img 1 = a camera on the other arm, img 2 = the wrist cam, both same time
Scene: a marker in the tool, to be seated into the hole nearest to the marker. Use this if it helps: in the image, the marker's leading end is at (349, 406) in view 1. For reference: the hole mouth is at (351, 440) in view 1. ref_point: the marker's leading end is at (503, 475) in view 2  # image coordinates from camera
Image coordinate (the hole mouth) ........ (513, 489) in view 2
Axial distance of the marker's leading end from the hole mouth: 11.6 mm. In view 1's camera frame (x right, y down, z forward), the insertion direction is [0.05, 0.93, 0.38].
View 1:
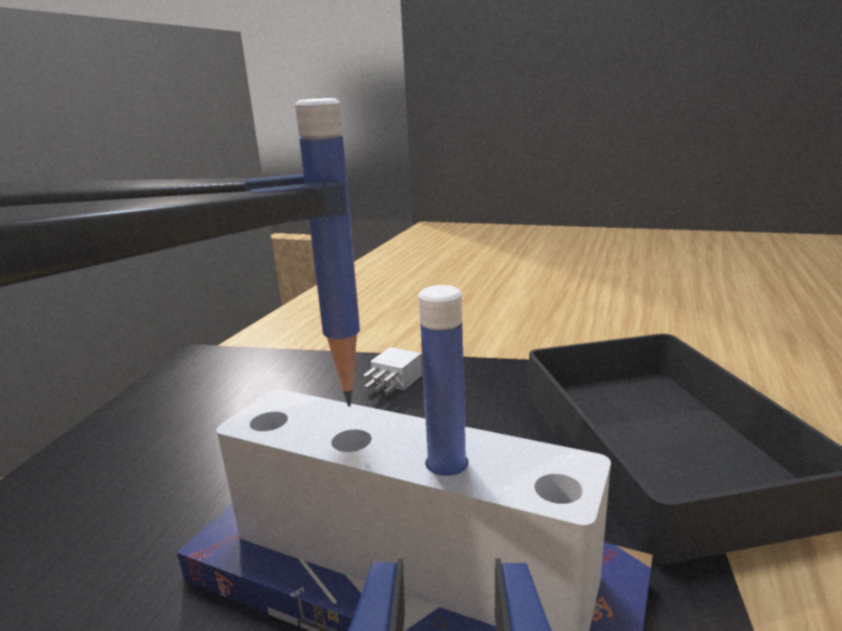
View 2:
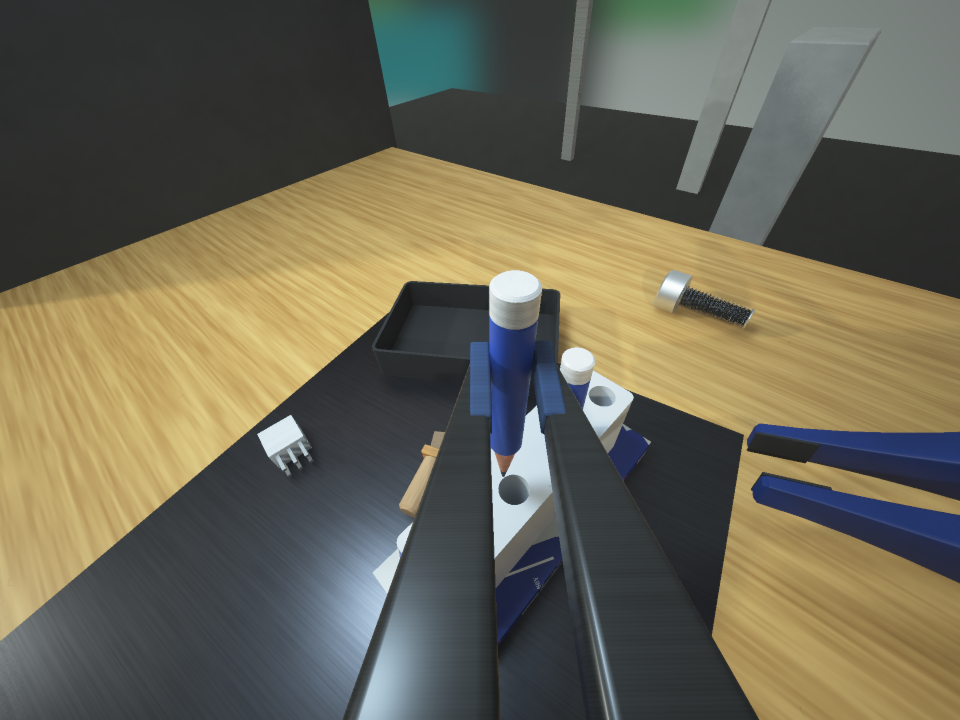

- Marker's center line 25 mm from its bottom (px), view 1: (343, 346)
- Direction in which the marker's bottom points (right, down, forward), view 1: [0.04, 0.91, 0.41]
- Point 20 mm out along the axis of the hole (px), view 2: (514, 470)
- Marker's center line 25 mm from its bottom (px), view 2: (505, 448)
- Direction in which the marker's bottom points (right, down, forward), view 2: [0.02, 0.69, 0.73]
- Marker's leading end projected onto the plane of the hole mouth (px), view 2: (503, 486)
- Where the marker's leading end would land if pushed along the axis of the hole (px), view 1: (352, 432)
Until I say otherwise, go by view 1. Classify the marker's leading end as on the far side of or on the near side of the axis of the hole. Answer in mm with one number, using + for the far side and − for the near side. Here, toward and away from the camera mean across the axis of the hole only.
5.2
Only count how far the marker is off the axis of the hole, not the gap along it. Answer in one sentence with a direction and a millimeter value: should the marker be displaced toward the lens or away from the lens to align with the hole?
It should be displaced 5.2 mm toward the lens.
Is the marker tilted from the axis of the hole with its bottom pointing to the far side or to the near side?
Far side
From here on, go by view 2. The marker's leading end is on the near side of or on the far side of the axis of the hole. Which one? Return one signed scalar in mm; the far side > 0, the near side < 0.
1.2
